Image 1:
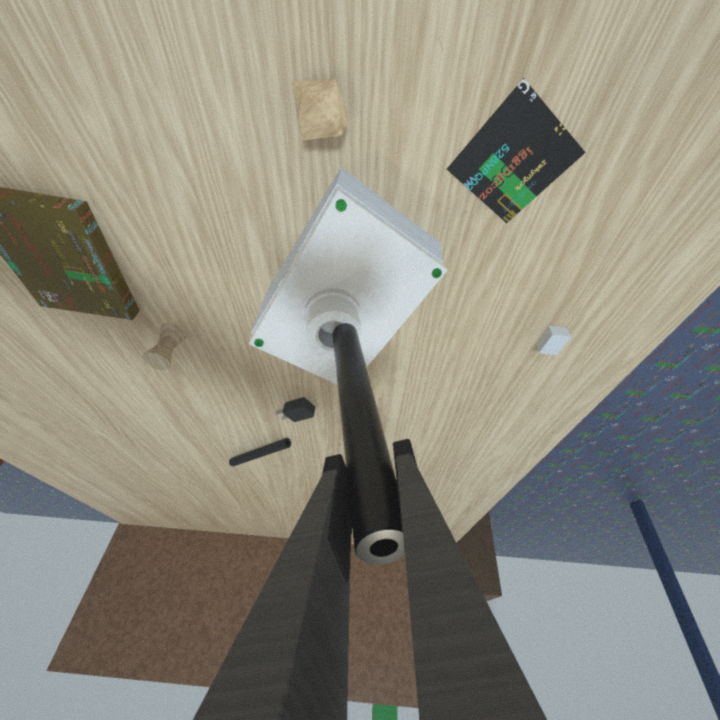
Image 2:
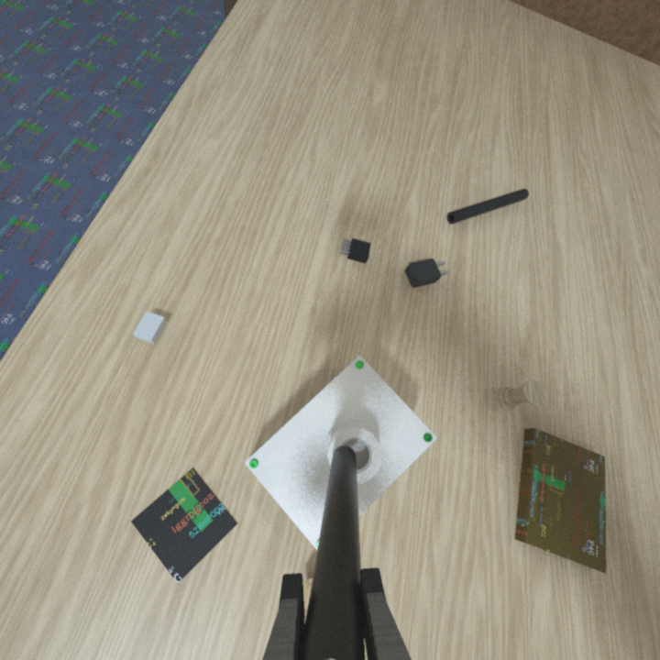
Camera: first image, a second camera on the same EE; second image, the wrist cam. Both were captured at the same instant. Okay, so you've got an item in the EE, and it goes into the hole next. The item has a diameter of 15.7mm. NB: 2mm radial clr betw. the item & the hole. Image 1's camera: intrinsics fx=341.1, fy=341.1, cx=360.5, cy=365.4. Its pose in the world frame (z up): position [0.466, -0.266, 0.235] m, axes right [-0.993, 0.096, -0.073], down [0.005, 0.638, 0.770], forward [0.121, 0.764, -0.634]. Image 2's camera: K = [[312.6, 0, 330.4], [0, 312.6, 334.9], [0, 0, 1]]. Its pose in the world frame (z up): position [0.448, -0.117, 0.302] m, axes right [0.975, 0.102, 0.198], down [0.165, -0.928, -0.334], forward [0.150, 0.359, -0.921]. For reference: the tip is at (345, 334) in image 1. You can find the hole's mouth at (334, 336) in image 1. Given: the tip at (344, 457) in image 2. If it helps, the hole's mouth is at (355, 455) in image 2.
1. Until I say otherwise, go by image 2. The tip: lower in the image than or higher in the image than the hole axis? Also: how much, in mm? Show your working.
Tip at (344, 457), hole at (355, 455)
Gap along the axis ≈ 2.5 mm
Pushed straight in, it lands at (344, 456)
Its miss has a component of 1.4 px down in the image
Scale that way ≈ 1.57 px/mm
Offset = 1.4 / 1.57 = 0.9 mm
Answer: lower, 0.9 mm
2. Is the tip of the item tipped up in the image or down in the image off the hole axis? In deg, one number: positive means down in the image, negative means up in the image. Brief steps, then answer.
Tip at (344, 457)
50 mm back along its center line: (342, 494)
If it were straight, that would be at (347, 481)
The difference has a component of 13.4 px down in the image
At about 2.12 px/mm, that's 13.4 / 2.12 = 6.3 mm
Its tail end leans asin(6.3 / 50) = 7° that way, so its tip points up in the image
Answer: -7
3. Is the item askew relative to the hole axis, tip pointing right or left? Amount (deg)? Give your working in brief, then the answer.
Tip at (344, 457)
50 mm back along its center line: (342, 494)
If it were straight, that would be at (347, 481)
The difference has a component of 5.4 px left
At about 2.0 px/mm, that's 5.4 / 2.0 = 2.7 mm
Its tail end leans asin(2.7 / 50) = 3° that way, so its tip points right
Answer: right, 3°
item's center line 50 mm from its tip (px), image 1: (352, 375)
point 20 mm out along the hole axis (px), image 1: (334, 354)
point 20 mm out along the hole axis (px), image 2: (357, 463)
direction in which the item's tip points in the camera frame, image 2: [0.06, 0.02, 1.00]
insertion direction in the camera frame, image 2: [0.01, 0.15, 0.99]
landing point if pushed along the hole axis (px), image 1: (344, 332)
